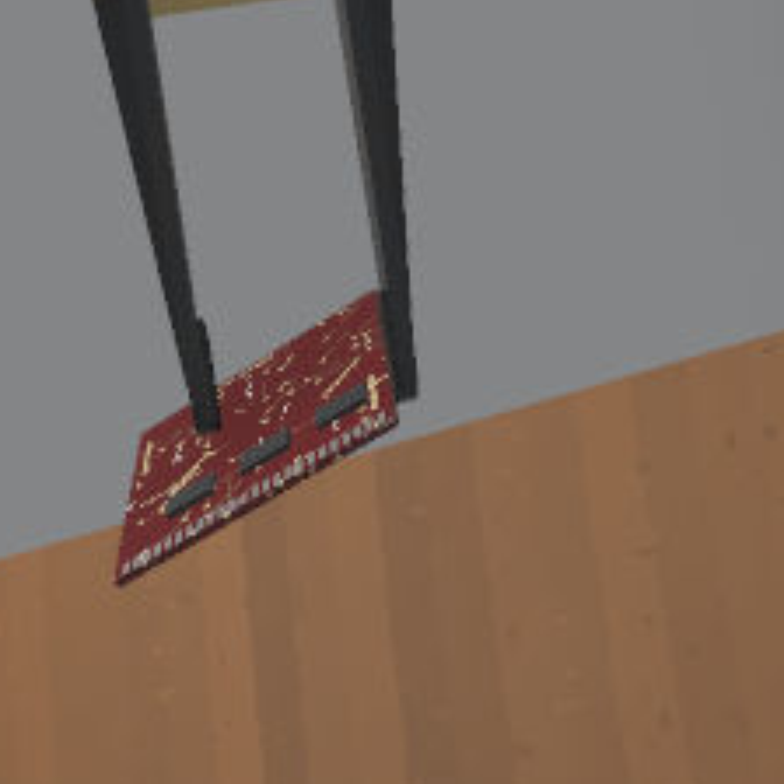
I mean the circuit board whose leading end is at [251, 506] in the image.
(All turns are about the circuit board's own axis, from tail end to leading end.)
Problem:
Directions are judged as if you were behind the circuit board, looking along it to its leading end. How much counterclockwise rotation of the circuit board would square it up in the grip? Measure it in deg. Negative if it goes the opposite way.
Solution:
25

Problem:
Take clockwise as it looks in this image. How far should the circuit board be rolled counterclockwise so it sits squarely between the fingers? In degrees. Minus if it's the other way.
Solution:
-25

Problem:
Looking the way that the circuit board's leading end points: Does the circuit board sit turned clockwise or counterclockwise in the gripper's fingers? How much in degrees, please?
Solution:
25° clockwise

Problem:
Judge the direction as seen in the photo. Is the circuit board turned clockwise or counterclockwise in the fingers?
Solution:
counterclockwise
